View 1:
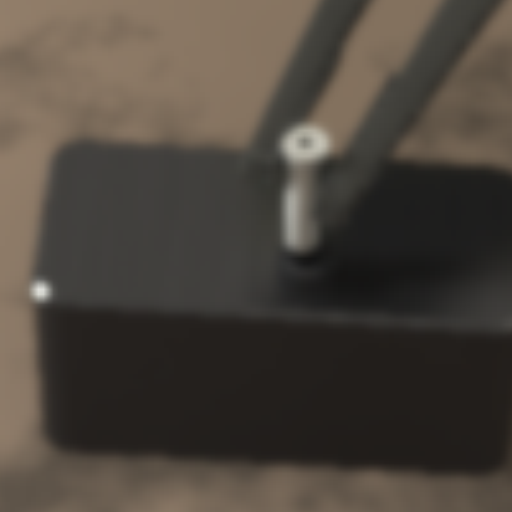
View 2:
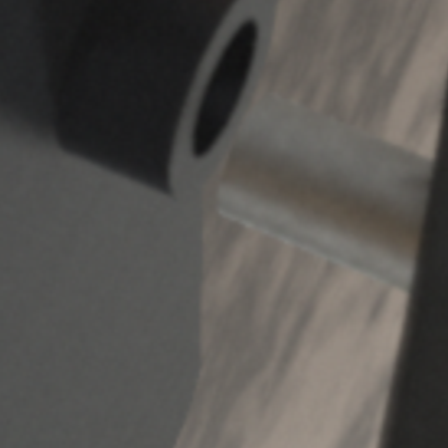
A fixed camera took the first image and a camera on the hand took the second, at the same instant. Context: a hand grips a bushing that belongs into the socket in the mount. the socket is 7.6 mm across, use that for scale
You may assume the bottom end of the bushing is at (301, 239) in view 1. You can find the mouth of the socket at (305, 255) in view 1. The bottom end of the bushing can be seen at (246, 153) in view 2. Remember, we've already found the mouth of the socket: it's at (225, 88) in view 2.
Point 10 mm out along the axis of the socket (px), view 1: (307, 221)
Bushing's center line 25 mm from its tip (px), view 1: (306, 150)
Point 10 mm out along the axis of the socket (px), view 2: (406, 164)
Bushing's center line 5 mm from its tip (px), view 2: (337, 191)
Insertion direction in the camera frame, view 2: [-0.92, -0.38, 0.08]
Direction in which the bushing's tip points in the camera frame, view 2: [-0.92, -0.38, 0.08]
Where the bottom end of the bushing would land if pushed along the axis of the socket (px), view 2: (204, 135)
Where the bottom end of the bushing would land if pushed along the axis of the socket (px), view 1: (300, 247)
